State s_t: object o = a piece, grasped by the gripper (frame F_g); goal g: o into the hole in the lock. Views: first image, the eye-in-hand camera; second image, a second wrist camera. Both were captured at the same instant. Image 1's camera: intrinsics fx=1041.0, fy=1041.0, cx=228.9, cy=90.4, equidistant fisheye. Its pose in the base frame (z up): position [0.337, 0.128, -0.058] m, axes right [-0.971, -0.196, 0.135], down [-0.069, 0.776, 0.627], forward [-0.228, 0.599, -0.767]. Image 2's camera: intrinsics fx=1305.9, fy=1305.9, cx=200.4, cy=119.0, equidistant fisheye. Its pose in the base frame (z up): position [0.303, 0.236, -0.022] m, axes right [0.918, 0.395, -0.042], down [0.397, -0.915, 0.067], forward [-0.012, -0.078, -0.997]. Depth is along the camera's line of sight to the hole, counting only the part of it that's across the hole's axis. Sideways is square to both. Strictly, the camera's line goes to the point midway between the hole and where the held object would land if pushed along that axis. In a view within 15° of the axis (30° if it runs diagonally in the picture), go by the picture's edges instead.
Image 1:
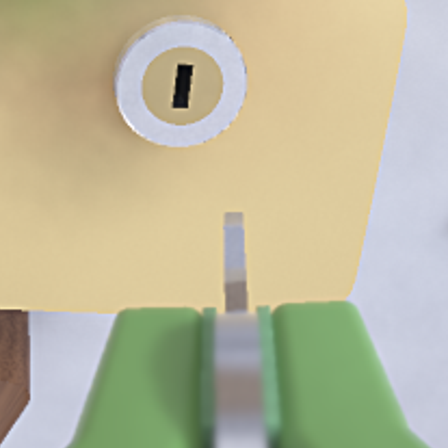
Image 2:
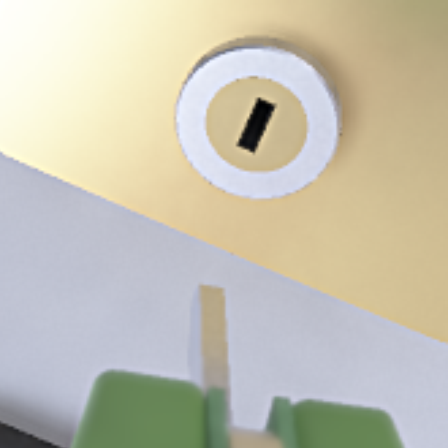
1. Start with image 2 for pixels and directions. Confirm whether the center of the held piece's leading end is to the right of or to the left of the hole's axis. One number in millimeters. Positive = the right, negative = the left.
1.0
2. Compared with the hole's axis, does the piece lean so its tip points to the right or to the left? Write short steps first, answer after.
Tip at (204, 301)
10 mm back along its center line: (205, 359)
If it were straight, that would be at (184, 359)
The difference has a component of 20.6 px to the right
At about 11.61 px/mm, that's 20.6 / 11.61 = 1.8 mm
Its back end leans asin(1.8 / 10) = 10° that way, so its tip points to the left
Answer: Left
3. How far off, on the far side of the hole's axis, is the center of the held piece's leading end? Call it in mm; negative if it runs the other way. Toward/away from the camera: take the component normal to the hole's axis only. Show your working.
Image 2: tip at (204, 301), hole at (256, 125)
Image 1: tip at (233, 220), hole at (182, 86)
Let g be the gap along the axis, d the offset away from image 2's camera, and s the offset to the right in image 2
s ≈ 1.0 mm
In image 2 it looks 17.0 mm out along the axis: 0.4 g + 0.91 d - 0.01 s = 17.0
In image 1 it looks 16.5 mm out along the axis: 0.35 g - 0.84 d - 0.42 s = 16.5
Solving: g = 45.4 mm, d = -1.2 mm
Answer: -1.2
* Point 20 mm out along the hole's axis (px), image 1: (204, 132)
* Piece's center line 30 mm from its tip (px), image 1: (238, 380)
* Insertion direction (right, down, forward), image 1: [-0.19, -0.32, 0.93]
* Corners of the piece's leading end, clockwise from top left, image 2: (194, 290), (218, 294), (213, 313), (190, 309)
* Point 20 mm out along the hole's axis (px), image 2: (231, 194)
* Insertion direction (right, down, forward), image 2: [0.17, -0.38, 0.91]
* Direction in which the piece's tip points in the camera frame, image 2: [-0.01, -0.38, 0.93]
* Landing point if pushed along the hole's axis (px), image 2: (266, 119)
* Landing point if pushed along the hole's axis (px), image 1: (176, 93)
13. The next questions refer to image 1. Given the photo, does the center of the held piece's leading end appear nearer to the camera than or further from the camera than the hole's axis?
Further
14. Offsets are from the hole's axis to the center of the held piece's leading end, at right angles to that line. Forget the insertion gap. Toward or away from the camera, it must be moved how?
Toward the camera
